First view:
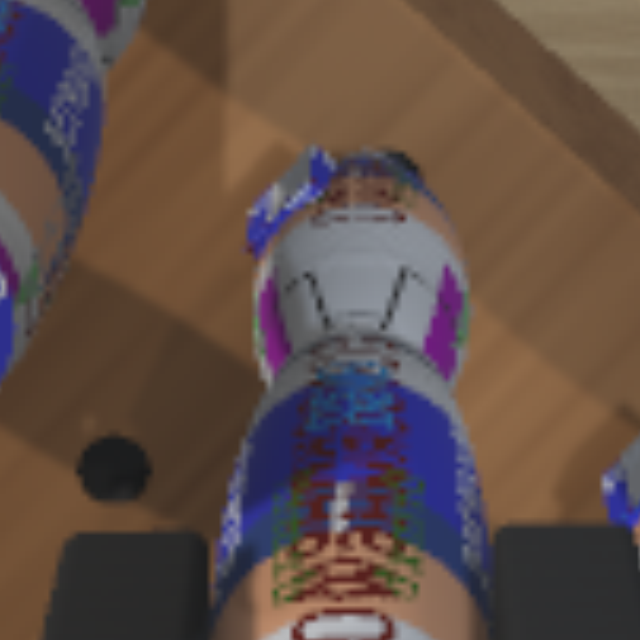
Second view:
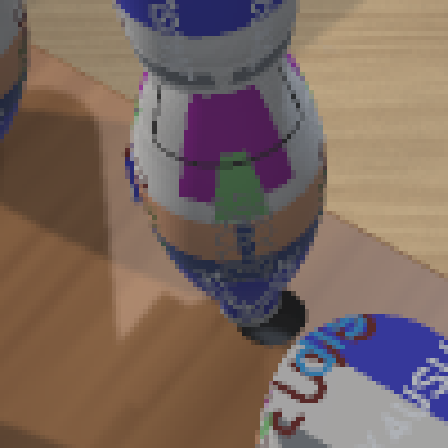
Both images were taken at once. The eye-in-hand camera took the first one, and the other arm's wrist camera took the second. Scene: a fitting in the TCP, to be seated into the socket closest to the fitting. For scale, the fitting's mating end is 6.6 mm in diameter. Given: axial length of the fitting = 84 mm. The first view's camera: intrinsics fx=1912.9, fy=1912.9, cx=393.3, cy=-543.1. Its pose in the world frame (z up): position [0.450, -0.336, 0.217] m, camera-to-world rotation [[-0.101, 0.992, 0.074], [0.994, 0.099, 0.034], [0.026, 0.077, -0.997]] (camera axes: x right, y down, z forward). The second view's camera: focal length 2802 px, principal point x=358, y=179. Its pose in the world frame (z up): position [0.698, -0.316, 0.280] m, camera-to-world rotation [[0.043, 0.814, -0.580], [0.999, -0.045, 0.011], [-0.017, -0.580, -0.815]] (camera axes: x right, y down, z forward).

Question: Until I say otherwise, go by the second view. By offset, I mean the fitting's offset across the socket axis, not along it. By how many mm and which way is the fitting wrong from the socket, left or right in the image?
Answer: 2.2 mm left
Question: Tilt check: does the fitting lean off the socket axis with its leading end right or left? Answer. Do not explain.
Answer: right
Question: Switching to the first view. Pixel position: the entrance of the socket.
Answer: x=386, y=184
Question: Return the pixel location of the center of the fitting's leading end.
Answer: x=365, y=180
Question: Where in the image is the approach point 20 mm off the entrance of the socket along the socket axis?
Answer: x=391, y=285
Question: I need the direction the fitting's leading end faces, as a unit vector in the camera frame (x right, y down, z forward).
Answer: [0.00, -0.04, 1.00]
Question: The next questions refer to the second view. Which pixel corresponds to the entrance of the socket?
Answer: x=271, y=316
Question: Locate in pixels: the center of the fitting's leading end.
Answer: x=249, y=301
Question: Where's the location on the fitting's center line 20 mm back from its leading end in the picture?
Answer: x=234, y=187
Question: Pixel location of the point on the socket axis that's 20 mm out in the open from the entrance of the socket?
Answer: x=262, y=208
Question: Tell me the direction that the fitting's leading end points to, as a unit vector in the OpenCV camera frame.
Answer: [0.05, 0.60, 0.80]
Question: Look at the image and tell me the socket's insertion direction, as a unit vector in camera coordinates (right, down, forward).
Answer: [0.02, 0.58, 0.81]
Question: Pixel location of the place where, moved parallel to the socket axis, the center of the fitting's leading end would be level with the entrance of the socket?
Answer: x=250, y=309
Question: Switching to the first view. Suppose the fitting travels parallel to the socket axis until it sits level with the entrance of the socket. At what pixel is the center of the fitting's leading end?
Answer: x=365, y=173
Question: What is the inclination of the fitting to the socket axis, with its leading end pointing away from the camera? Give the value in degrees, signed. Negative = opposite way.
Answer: 2
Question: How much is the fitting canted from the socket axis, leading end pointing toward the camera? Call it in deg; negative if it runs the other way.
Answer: -2
